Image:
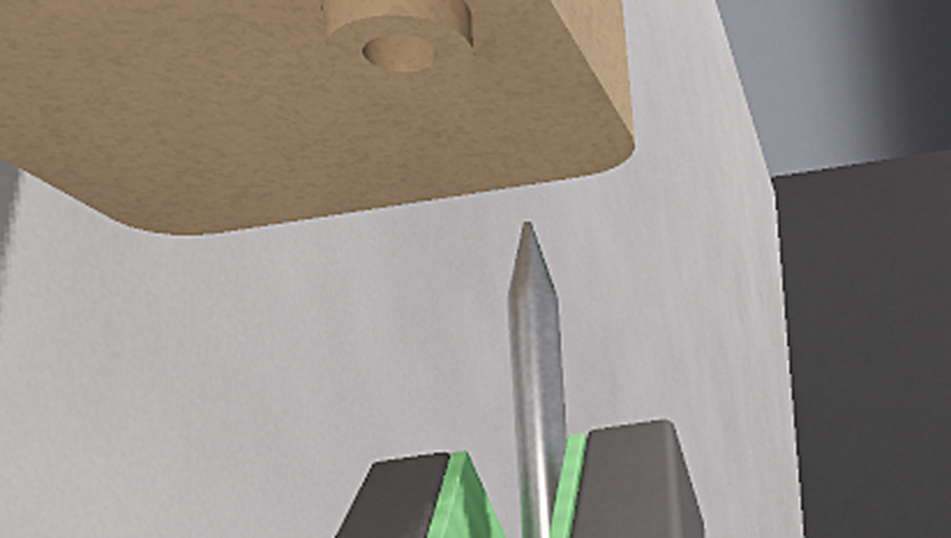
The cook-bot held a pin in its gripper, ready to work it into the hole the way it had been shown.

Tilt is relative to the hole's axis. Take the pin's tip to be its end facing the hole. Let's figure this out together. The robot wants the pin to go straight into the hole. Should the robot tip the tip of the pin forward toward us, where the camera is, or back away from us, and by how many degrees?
Back away from us, 9 degrees.

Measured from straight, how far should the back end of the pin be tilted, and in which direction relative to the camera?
9°, toward the camera

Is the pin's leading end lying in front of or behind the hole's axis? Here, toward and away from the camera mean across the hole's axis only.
Behind

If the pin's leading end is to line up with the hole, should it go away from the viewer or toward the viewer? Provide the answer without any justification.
Toward

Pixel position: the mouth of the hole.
x=400, y=53

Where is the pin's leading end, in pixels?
x=527, y=222

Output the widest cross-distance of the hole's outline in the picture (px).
76 px

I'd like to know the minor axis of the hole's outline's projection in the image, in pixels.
37 px

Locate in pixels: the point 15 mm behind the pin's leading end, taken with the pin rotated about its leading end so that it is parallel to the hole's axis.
x=540, y=393

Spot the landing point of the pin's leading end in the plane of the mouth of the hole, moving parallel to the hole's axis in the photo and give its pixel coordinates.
x=524, y=185
